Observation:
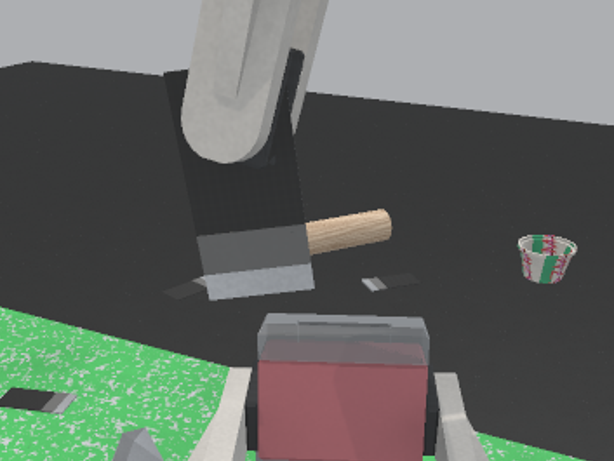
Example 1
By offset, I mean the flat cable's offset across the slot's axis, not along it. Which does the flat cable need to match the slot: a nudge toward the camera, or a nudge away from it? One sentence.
It needs a nudge away from the camera.
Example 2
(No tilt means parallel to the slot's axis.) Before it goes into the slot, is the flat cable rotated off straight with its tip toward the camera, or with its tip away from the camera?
It's rotated with its tip away from the camera.
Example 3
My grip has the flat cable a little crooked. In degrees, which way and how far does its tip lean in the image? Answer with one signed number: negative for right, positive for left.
-8°
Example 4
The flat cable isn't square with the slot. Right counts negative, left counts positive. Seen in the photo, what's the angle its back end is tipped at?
8°
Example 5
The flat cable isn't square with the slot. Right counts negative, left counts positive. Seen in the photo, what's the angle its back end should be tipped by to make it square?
-8°
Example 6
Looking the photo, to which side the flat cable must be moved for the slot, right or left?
Right
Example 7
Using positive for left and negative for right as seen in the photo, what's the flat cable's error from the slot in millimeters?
+13.4 mm
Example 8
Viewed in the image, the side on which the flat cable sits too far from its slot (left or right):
Left
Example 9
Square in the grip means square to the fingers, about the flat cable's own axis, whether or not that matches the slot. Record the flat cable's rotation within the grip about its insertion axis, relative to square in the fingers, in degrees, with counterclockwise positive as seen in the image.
+13°
